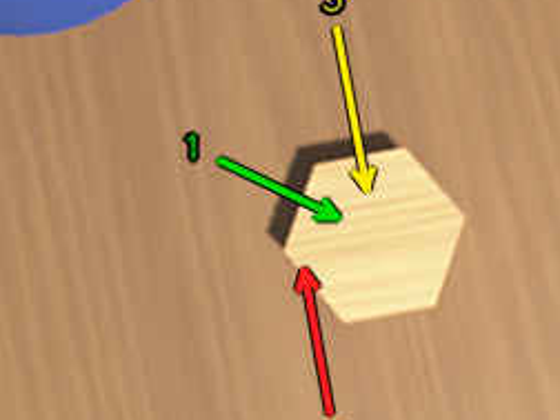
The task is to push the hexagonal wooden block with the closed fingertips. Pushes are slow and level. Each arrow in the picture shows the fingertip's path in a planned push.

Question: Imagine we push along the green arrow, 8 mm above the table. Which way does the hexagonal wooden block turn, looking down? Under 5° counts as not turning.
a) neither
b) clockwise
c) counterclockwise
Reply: a
